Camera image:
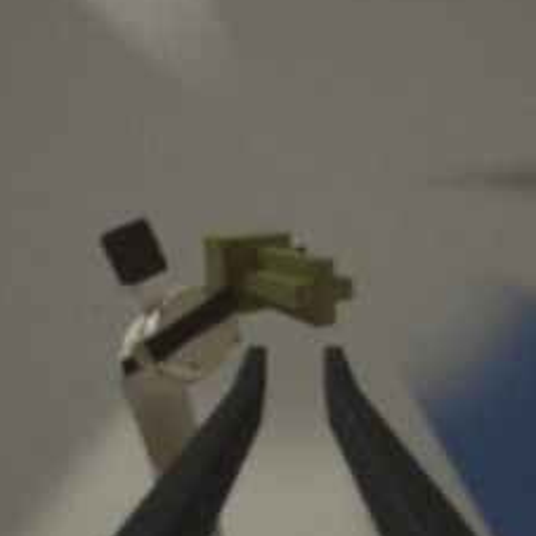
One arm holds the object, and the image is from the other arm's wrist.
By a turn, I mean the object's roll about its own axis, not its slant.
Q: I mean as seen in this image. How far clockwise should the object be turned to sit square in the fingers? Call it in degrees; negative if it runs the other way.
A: -16
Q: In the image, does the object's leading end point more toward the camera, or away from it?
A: Toward
